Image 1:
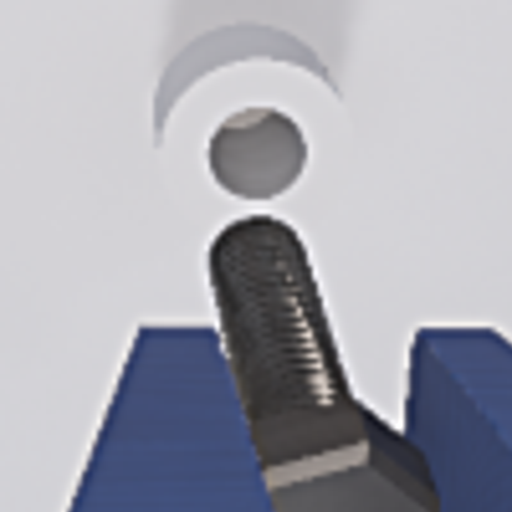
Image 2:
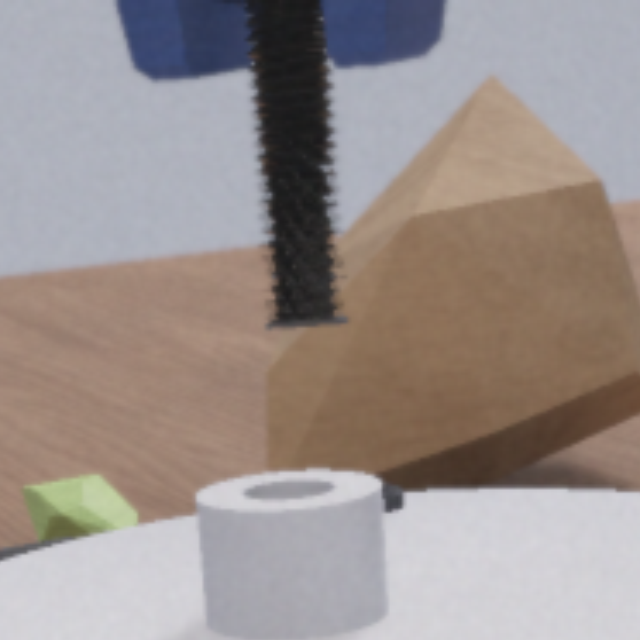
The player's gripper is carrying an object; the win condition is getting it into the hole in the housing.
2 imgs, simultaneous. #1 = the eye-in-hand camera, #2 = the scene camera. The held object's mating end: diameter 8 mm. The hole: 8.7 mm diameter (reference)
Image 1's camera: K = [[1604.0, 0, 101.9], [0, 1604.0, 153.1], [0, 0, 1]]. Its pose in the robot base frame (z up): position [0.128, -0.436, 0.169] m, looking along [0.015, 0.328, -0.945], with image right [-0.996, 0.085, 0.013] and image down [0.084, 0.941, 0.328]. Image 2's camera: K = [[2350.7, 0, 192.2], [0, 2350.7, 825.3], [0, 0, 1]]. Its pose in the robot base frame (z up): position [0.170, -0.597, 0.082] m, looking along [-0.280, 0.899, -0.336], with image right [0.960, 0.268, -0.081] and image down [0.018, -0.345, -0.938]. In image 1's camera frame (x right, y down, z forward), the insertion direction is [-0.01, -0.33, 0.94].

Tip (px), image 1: [255, 256]
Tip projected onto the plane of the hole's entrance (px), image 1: [238, 192]
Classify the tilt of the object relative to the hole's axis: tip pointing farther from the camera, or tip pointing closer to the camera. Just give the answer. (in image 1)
Closer
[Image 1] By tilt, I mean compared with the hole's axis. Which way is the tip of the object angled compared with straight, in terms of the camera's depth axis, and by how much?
Toward the camera, 8°
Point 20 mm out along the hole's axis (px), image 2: [273, 269]
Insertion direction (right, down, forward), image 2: [0.08, 0.94, 0.34]
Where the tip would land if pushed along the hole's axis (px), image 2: [316, 481]
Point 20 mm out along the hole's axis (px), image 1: [285, 240]
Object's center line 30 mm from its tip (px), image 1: [321, 495]
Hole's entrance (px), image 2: [288, 489]
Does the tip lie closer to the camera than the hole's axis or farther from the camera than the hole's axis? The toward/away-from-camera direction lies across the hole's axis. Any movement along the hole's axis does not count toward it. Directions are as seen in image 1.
Farther
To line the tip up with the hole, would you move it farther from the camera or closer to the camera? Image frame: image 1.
Closer
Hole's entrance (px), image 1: [257, 154]
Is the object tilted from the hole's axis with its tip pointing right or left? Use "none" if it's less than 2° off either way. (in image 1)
none
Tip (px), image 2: [306, 326]
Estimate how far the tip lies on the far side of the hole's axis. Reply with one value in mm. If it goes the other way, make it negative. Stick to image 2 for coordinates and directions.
3
